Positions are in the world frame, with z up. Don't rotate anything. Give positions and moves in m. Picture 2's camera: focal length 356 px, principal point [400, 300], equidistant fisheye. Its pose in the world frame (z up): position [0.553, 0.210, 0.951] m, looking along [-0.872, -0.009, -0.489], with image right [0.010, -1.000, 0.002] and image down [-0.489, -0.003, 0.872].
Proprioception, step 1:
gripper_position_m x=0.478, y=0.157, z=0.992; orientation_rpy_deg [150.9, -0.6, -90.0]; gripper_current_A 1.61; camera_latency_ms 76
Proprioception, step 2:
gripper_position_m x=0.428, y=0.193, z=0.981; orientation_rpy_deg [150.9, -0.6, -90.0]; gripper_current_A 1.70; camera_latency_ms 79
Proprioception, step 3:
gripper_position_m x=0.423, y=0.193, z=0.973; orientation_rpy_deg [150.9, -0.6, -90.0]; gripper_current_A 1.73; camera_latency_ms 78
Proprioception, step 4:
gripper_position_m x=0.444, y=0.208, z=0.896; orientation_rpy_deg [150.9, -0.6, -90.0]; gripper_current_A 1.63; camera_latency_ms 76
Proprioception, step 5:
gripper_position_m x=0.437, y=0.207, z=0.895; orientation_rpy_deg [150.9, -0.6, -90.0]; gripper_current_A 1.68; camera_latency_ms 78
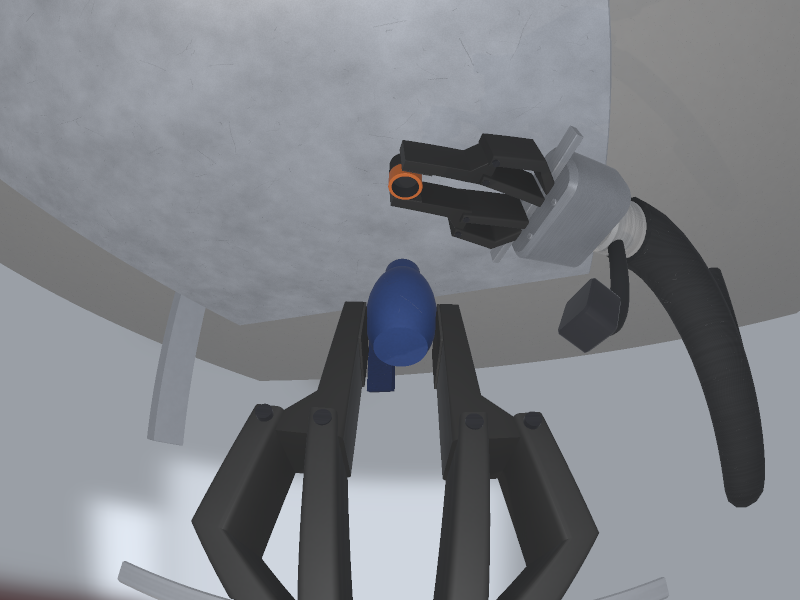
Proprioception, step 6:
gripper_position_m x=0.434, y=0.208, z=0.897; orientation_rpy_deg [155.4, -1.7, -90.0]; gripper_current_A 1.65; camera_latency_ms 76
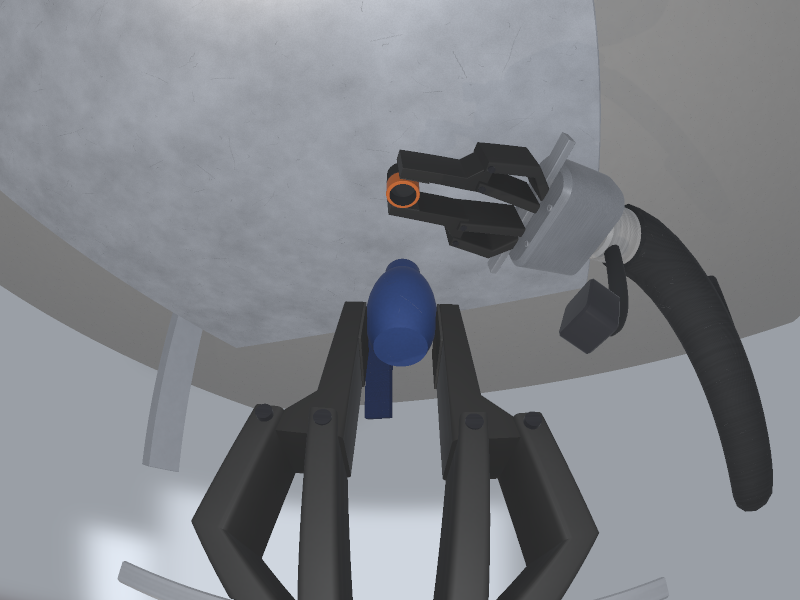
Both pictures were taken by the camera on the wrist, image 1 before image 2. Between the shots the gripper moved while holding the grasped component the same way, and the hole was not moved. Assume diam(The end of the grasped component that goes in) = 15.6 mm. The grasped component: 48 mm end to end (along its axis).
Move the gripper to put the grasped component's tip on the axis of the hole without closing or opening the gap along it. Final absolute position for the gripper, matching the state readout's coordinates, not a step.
x=0.426, y=0.207, z=0.898
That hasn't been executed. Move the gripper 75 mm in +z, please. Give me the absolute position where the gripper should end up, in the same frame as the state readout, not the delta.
x=0.434, y=0.208, z=0.972
